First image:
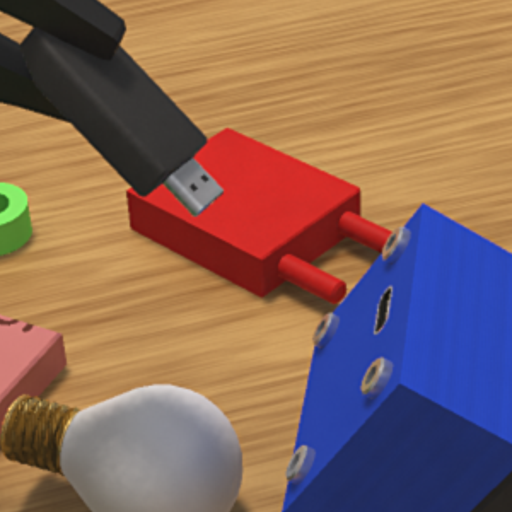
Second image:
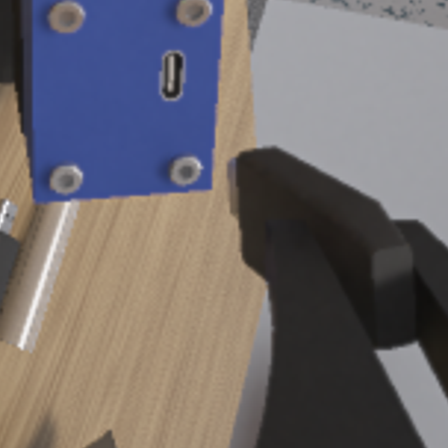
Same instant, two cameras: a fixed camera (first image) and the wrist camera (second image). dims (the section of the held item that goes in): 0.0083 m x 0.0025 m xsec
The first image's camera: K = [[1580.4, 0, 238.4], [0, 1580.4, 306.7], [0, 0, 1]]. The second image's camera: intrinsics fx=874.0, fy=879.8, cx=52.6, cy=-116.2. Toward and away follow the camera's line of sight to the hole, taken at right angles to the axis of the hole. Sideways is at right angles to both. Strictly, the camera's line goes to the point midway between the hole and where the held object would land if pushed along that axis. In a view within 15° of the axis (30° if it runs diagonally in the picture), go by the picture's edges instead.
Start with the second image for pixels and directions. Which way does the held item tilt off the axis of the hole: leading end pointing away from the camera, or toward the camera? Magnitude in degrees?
away, 14°
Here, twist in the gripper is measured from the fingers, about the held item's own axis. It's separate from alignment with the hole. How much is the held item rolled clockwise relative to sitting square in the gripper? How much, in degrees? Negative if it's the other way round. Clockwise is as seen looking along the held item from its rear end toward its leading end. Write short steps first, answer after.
Across its leading end, its midline runs from (233, 157) to (237, 217)
Square in the fingers, that would run from (235, 157) to (235, 217)
So it's rolled about 4° counterclockwise
Final answer: -4
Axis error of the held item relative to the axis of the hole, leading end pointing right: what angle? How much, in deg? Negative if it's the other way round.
-15
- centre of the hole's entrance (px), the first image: (383, 310)
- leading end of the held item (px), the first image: (210, 204)
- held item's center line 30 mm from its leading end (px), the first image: (66, 52)
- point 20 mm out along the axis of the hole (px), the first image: (267, 246)
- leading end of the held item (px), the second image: (235, 187)
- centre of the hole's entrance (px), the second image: (172, 75)
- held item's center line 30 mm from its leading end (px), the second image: (365, 277)
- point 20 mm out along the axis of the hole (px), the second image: (204, 145)
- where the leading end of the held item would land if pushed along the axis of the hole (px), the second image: (180, 73)
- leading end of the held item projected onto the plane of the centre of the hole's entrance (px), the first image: (388, 302)
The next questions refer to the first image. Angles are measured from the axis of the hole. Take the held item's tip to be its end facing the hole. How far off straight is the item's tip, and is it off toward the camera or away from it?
11°, toward the camera
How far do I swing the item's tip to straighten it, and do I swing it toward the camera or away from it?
11°, away from the camera
